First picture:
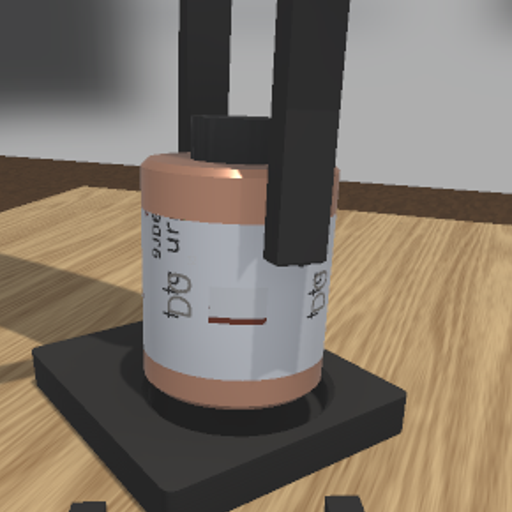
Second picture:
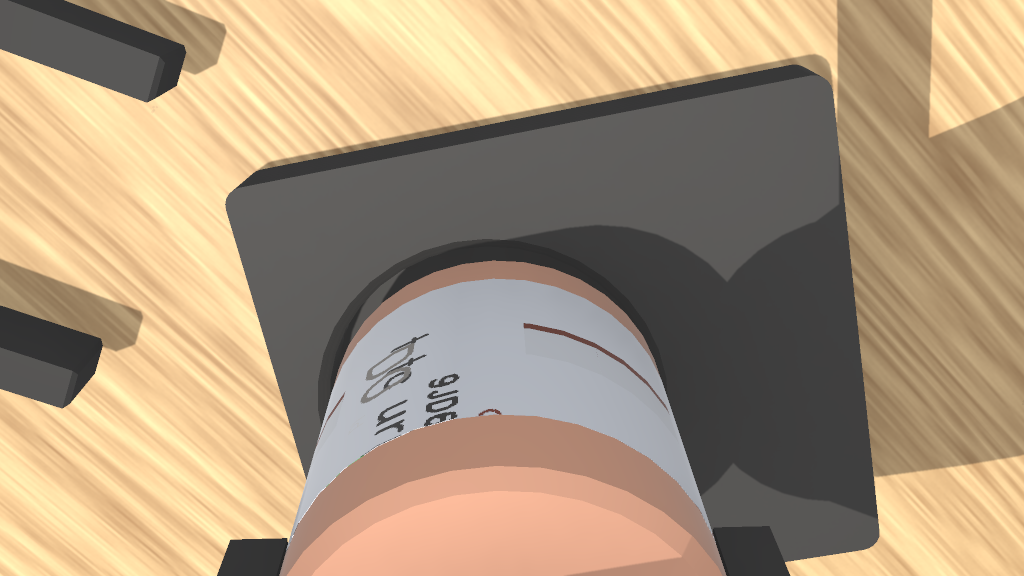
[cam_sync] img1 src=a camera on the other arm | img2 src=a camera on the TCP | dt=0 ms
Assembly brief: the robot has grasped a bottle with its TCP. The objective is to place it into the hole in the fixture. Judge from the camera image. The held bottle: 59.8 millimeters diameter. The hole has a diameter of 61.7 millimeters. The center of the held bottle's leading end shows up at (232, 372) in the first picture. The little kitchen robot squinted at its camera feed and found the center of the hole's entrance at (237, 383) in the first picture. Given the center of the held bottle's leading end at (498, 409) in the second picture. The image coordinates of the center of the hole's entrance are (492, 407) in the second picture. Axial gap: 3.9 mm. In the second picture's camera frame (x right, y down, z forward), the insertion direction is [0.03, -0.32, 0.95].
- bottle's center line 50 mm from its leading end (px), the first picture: (237, 225)
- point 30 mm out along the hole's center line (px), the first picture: (238, 301)
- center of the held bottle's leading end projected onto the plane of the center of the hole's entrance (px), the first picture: (232, 382)
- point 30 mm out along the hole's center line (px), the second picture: (483, 487)
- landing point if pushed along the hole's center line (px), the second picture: (499, 400)
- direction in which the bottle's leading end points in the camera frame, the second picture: [-0.02, -0.38, 0.93]
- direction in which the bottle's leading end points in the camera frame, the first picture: [-0.03, 0.93, 0.37]

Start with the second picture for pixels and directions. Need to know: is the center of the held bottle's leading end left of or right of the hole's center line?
right

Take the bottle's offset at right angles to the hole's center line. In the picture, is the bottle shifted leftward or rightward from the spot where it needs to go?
It's shifted rightward.

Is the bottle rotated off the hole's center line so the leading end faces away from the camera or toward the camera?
toward

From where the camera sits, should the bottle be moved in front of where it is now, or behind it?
behind

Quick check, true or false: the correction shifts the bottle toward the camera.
False
